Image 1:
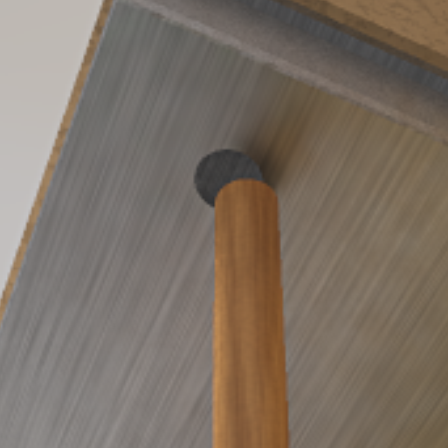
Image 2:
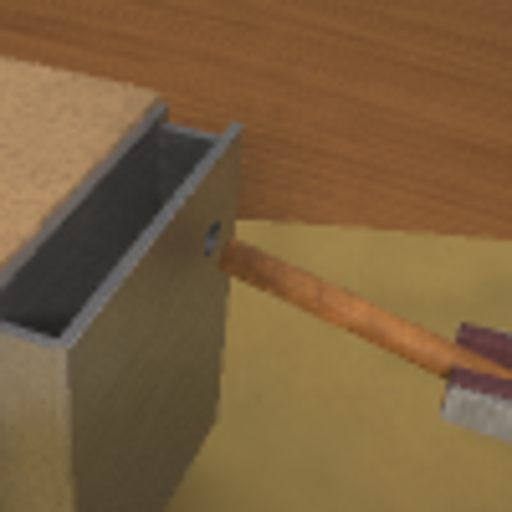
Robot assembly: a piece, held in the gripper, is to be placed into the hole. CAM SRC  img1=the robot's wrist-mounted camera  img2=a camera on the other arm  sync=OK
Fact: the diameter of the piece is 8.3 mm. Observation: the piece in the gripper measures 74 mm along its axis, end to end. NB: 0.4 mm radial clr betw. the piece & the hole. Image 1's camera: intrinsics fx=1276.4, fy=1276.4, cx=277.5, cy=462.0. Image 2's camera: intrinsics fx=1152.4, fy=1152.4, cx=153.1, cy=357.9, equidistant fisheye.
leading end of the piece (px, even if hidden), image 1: (246, 202)
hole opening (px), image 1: (228, 181)
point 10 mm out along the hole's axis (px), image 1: (220, 220)
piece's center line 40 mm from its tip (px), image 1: (251, 428)
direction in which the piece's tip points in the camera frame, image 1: [-0.03, -0.75, 0.66]
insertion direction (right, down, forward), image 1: [0.07, -0.66, 0.75]
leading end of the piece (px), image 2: (225, 253)
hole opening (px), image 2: (211, 238)
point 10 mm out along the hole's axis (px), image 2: (252, 250)
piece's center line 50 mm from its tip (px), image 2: (422, 347)
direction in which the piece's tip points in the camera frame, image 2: [-0.87, -0.44, 0.24]
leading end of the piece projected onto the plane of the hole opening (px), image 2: (211, 248)
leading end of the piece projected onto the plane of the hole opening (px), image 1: (249, 189)
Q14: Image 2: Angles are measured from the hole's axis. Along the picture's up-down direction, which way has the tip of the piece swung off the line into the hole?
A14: Upward
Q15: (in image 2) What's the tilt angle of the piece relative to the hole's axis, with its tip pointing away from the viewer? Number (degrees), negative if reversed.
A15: -1.3
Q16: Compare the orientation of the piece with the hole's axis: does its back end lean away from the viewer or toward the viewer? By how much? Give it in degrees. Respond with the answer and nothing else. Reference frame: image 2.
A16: away, 1.3°
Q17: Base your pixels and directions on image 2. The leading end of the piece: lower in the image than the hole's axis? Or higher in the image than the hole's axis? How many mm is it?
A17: lower, 2 mm
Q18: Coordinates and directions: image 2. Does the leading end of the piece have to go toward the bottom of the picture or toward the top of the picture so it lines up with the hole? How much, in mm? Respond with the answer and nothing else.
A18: up, 2 mm
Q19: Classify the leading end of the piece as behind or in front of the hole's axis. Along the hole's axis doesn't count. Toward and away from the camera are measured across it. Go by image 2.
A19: behind
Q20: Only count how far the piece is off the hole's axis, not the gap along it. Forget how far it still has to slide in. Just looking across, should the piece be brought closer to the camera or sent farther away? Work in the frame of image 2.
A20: closer
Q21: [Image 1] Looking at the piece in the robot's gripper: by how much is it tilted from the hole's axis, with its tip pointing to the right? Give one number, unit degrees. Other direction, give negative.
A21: -7.0
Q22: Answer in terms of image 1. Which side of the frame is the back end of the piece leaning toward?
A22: Right
